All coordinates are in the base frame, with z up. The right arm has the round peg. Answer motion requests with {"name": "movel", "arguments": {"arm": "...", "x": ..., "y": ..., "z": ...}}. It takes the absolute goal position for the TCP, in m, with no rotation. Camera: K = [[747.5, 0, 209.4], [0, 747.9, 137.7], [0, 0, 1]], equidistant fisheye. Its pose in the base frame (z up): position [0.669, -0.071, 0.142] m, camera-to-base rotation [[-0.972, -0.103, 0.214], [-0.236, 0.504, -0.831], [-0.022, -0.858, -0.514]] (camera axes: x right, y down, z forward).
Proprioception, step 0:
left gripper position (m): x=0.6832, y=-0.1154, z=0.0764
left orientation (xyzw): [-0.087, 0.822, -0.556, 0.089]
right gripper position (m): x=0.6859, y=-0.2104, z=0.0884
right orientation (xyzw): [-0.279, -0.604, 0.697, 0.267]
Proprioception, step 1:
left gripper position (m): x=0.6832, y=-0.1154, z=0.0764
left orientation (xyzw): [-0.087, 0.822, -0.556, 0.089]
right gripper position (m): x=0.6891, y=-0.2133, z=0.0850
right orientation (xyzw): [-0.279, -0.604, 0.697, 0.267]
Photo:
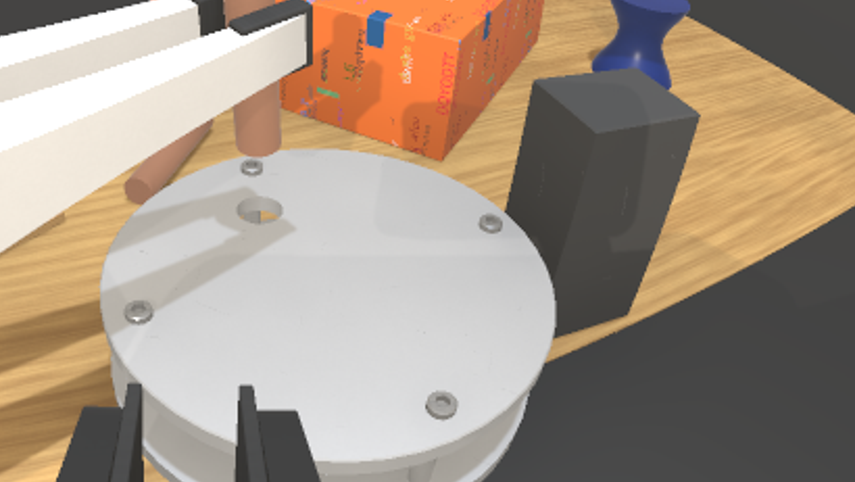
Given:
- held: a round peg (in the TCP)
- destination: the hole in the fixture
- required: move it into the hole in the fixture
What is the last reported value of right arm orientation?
[-0.279, -0.604, 0.697, 0.267]
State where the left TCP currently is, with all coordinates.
x=0.6832, y=-0.1154, z=0.0764
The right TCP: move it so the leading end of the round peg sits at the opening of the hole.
{"name": "movel", "arguments": {"arm": "right", "x": 0.6903, "y": -0.2231, "z": 0.0592}}
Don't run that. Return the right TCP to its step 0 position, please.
{"name": "movel", "arguments": {"arm": "right", "x": 0.6859, "y": -0.2104, "z": 0.0884}}
